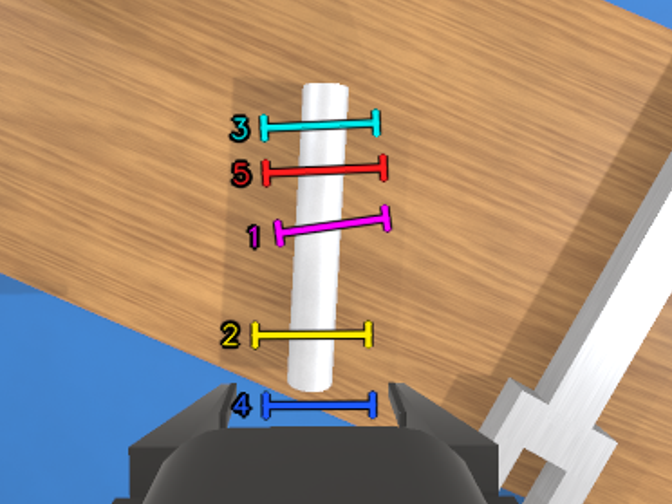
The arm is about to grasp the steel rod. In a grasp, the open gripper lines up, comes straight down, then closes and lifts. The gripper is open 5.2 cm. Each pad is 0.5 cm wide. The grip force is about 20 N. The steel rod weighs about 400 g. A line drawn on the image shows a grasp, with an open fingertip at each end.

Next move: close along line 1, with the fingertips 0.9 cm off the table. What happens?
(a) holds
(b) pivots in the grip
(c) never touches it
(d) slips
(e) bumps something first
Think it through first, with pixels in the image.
Open fingertips: (279, 233) and (386, 218)
Way in: clear.
The fingers overlap it by 1.2 cm from their tips.
Width at the pads: 2.2 cm
Once gripped, the pads press on it about 10° from head-on.
Weight: about 400 g
Center of mass: (317, 235), 0.4 cm horizontally from the middle of where it's gripped
The pads can hold that.
Answer: a
